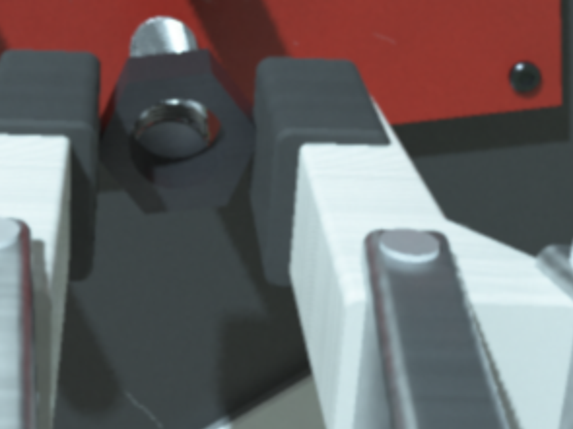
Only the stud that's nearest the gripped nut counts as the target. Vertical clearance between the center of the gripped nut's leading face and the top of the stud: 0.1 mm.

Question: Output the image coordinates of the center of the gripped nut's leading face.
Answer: (175, 115)

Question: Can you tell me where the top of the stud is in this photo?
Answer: (169, 157)

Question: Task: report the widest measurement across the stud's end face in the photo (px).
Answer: 81 px

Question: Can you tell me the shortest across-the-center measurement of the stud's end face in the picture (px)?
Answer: 73 px

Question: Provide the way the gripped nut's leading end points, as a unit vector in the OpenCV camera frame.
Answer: [0.01, -0.33, 0.94]

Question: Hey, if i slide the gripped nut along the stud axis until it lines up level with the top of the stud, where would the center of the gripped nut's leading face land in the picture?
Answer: (175, 115)

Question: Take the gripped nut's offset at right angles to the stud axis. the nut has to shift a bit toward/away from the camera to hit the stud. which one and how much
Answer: away, 5.4 mm

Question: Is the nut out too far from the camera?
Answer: No

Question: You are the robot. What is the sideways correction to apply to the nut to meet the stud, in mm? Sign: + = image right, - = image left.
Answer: -1.0 mm

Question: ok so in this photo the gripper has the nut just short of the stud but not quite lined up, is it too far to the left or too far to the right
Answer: too far to the right

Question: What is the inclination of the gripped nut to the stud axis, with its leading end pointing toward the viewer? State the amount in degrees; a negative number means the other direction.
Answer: 0
